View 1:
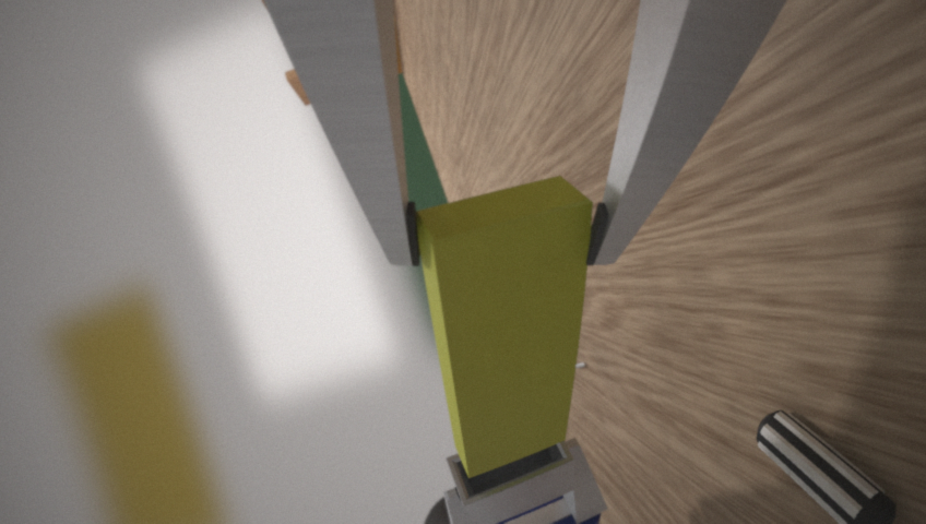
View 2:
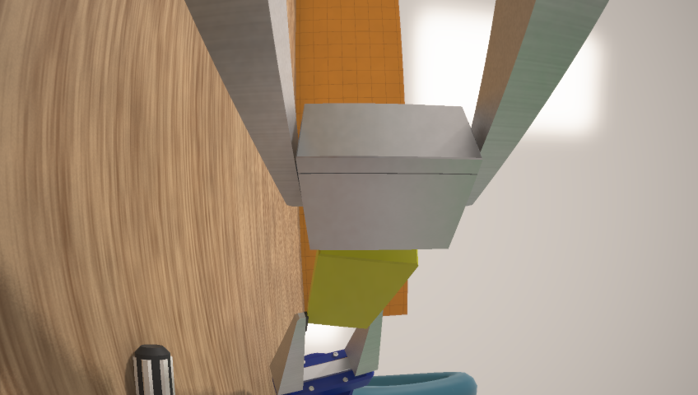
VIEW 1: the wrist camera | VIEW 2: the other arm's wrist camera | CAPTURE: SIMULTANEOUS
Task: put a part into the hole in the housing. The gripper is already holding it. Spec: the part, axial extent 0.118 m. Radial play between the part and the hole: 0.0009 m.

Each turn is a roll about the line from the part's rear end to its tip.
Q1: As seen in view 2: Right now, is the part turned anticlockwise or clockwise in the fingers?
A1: Clockwise

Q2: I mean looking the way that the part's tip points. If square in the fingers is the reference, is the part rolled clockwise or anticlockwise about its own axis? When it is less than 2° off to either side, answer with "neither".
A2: Anticlockwise

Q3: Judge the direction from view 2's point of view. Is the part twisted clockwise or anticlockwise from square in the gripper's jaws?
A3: Clockwise
